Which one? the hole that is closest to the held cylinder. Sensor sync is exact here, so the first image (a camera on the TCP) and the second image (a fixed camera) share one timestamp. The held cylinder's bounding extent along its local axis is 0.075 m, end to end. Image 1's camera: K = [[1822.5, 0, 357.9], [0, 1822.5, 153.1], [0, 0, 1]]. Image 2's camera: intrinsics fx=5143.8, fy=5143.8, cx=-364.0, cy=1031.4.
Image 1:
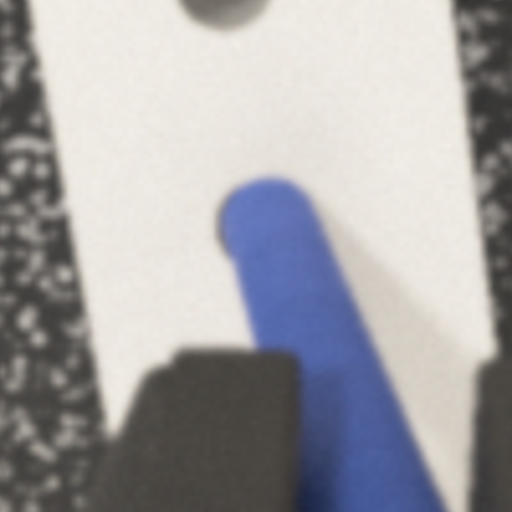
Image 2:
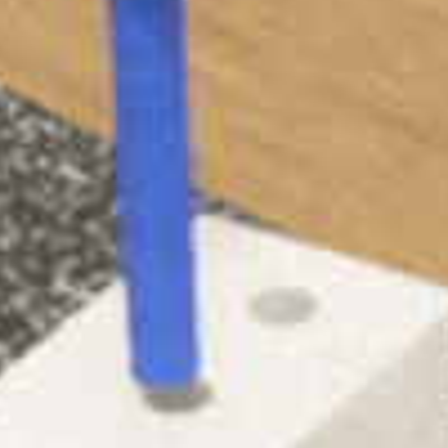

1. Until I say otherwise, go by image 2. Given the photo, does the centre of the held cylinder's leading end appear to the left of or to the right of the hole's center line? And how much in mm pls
left, 1 mm

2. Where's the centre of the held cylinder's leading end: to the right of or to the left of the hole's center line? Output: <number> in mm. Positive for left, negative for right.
+1

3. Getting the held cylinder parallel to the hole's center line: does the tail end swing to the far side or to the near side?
near side

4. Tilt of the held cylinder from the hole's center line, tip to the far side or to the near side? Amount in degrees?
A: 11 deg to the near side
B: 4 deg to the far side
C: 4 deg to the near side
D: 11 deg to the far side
C

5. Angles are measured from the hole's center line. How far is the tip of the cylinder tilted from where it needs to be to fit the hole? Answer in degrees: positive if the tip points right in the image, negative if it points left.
+2°

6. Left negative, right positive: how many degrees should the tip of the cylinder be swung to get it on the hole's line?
-2°

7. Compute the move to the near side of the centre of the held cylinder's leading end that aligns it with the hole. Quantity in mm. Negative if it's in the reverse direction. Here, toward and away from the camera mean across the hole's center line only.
-1

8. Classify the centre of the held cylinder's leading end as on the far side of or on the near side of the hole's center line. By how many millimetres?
near side, 1 mm
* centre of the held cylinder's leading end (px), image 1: [269, 221]
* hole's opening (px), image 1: [262, 226]
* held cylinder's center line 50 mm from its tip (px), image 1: [349, 449]
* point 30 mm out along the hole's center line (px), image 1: [271, 334]
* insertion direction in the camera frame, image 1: [-0.07, -0.23, 0.97]
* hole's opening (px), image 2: [177, 394]
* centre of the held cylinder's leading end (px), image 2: [164, 370]
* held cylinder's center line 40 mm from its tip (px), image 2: [148, 48]
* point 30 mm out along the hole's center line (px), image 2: [176, 165]
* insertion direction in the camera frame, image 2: [0.07, 0.77, 0.63]
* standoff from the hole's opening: 4 mm
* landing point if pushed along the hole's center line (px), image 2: [165, 397]
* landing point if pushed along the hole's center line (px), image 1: [268, 210]
